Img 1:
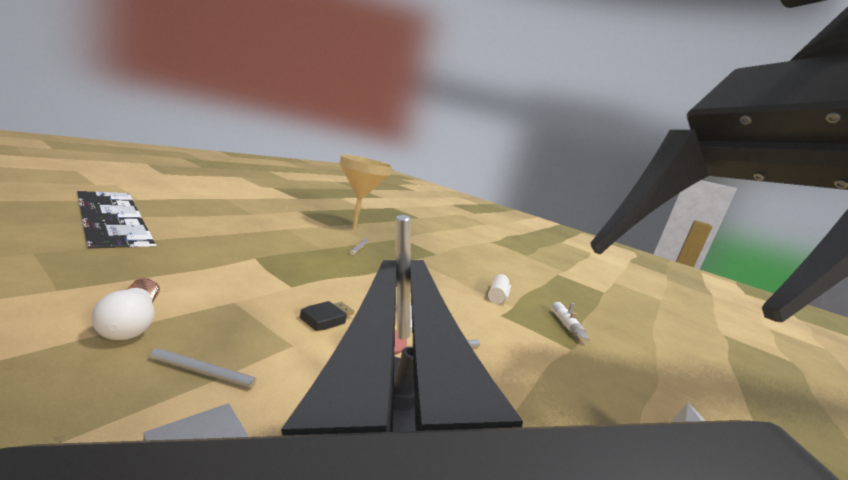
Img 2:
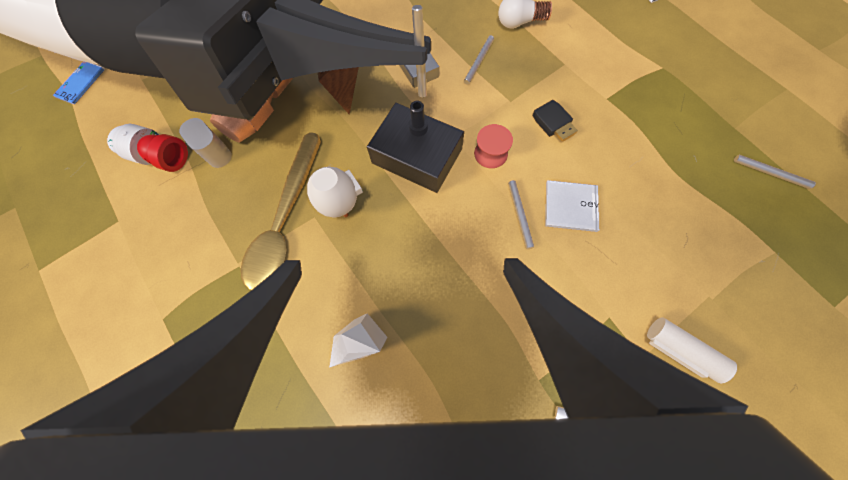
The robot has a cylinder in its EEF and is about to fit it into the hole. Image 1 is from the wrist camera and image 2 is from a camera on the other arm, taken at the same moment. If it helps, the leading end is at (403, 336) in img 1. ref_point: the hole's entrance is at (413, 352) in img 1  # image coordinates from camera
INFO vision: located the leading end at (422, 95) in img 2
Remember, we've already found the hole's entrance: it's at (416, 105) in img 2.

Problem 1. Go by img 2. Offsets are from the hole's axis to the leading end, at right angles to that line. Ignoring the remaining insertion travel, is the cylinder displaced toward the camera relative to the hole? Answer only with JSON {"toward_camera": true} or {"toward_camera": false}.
{"toward_camera": false}
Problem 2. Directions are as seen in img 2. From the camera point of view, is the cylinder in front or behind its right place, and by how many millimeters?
Behind, 3.8 mm
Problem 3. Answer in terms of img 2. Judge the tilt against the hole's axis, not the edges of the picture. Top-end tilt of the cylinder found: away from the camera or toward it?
The top end is tilted 14° away from the camera.
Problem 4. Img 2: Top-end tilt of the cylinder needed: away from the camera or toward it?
The top end needs tilting 14° toward the camera.
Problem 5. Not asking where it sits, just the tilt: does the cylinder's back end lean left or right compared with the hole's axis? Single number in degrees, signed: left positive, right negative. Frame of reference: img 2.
1
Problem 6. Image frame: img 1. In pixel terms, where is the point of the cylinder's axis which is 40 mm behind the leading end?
(403, 243)
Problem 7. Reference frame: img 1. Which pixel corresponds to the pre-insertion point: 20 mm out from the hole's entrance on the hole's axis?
(424, 307)
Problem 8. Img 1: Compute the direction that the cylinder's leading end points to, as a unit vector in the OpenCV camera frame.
[-0.02, 0.93, 0.37]
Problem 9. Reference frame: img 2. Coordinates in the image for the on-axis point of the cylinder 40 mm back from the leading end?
(418, 27)
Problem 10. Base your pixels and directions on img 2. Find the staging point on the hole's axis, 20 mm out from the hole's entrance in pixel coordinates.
(415, 82)
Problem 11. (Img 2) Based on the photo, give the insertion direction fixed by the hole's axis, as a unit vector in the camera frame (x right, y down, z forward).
[0.03, 0.32, 0.95]
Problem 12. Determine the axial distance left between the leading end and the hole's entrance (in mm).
4.8 mm
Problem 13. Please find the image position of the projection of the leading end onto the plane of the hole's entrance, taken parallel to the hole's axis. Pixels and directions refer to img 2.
(422, 100)
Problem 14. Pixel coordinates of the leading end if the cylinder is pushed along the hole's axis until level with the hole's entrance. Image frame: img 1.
(401, 346)
